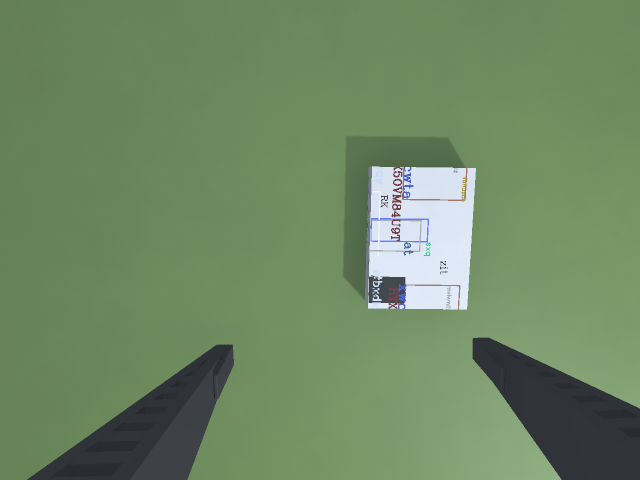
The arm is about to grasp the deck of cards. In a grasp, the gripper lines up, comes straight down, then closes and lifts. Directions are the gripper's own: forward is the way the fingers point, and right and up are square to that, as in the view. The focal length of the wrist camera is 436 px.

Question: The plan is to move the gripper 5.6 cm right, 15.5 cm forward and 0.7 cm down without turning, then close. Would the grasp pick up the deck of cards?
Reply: Yes

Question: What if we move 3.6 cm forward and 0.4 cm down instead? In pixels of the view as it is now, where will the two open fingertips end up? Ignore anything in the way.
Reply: (251, 328) and (441, 323)

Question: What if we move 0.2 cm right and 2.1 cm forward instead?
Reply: (250, 331) and (458, 326)

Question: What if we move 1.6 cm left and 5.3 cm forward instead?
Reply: (221, 307) and (396, 303)

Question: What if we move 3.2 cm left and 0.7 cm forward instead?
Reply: (144, 348) and (372, 342)

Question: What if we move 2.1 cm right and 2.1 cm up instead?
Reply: (296, 290) and (540, 284)

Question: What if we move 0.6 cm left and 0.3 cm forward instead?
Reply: (218, 351) and (452, 345)
